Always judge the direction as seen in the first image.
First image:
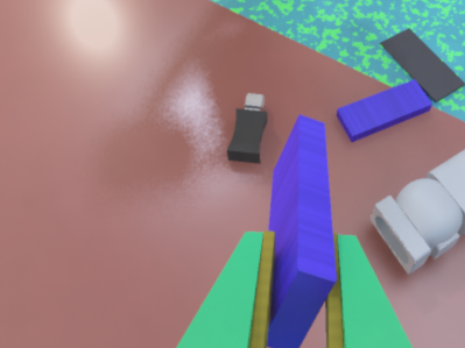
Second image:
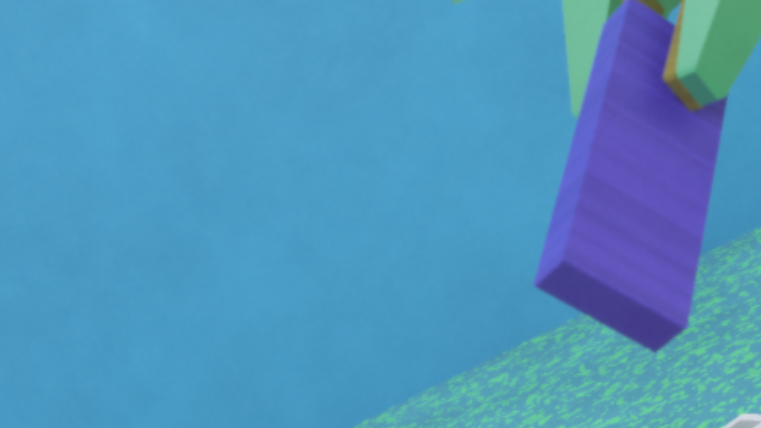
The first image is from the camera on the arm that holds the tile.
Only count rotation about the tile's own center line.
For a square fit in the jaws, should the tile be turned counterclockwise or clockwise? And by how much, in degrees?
20.5° counterclockwise
